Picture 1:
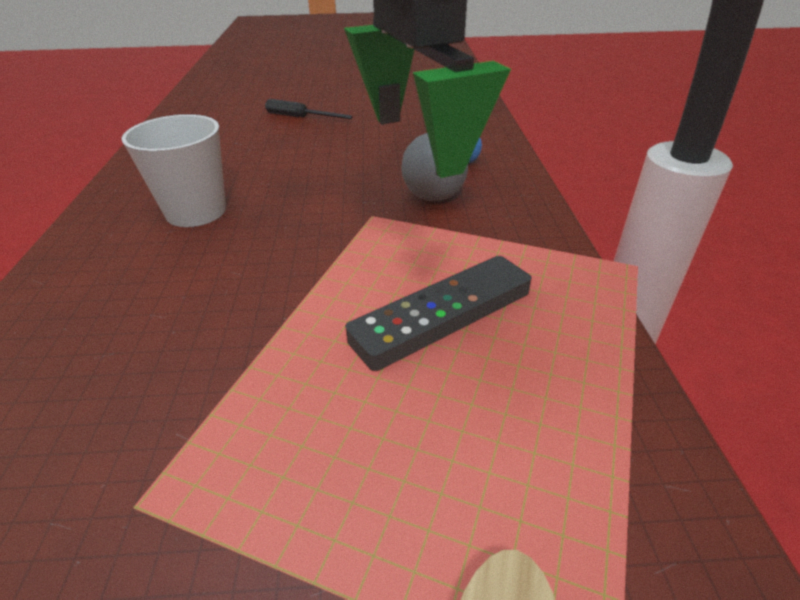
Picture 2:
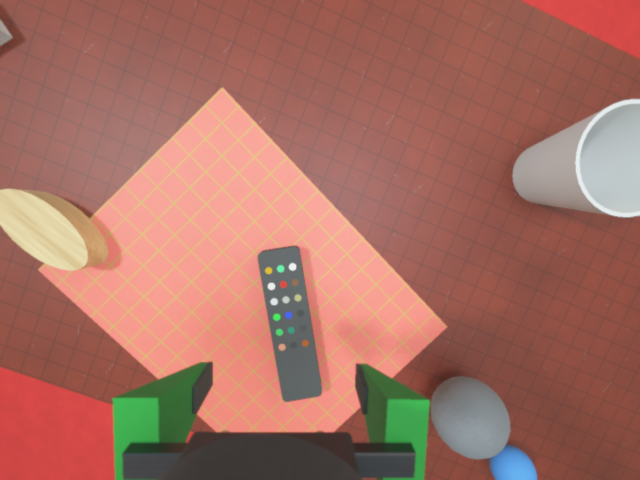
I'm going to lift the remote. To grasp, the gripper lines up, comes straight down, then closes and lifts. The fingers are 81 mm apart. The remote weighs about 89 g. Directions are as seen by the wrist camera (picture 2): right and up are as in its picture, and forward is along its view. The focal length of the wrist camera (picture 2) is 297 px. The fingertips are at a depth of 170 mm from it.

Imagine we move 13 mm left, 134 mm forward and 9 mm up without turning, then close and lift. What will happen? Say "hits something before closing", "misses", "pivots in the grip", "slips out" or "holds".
holds
